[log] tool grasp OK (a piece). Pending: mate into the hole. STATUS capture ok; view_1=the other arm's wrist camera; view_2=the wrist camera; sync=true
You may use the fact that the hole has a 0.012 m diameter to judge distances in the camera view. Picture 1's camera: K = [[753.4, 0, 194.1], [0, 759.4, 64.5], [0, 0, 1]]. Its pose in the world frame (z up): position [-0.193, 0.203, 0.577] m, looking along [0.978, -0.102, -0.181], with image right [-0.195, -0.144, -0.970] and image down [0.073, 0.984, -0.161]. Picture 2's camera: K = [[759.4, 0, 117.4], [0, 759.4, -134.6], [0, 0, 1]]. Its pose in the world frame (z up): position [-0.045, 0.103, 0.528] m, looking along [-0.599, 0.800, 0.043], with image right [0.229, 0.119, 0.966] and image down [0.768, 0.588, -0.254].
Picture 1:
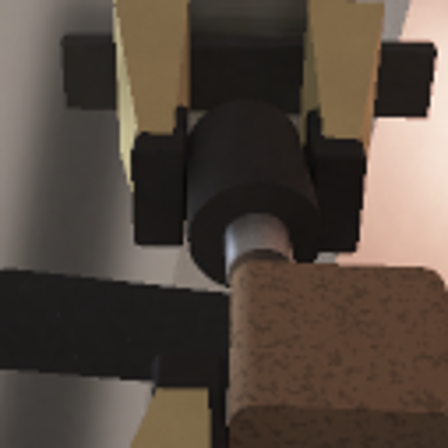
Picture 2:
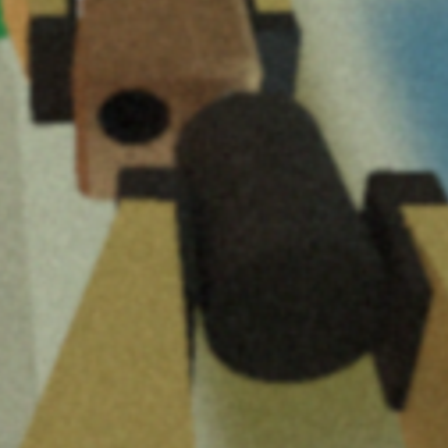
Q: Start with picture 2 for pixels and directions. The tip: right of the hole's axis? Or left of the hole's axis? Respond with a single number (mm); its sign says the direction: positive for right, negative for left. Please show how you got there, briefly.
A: Tip at (235, 115), hole at (133, 117)
Gap along the axis ≈ 3.1 mm
Pushed straight in, it lands at (233, 101)
Its miss has a component of 100.7 px right
Scale that way ≈ 6.3 px/mm
Offset = 100.7 / 6.3 = 16.0 mm
Final answer: +16.0
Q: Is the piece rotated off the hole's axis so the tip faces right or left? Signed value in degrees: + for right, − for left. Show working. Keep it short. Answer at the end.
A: Tip at (235, 115)
30 mm back along its center line: (289, 285)
If it were straight, that would be at (268, 293)
The difference has a component of 21.8 px right
At about 8.57 px/mm, that's 21.8 / 8.57 = 2.5 mm
Its back end leans asin(2.5 / 30) = 5° that way, so its tip points left
Final answer: -5
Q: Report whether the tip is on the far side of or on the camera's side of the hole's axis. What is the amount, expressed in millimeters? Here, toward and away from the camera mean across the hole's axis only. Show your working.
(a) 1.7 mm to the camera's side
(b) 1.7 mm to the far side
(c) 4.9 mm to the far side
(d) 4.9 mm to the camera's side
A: Picture 2: tip at (235, 115), hole at (133, 117)
Picture 1: tip at (261, 274), hole at (367, 311)
Let g be the gap along the axis, d the offset away from picture 2's camera, and s the offset to the right in picture 2
s ≈ 16.0 mm
In picture 2 it looks -0.3 mm out along the axis: 0.67 g + 0.74 d - 0.07 s = -0.3
In picture 1 it looks 7.5 mm out along the axis: 0.68 g - 0.69 d + 0.26 s = 7.5
Solving: g = 3.1 mm, d = -1.7 mm
Final answer: a
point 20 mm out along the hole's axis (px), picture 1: (349, 229)
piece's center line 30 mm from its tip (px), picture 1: (244, 162)
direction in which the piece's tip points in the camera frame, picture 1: [0.02, 0.45, -0.89]
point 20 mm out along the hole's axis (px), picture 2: (134, 221)
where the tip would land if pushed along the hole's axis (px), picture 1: (261, 288)
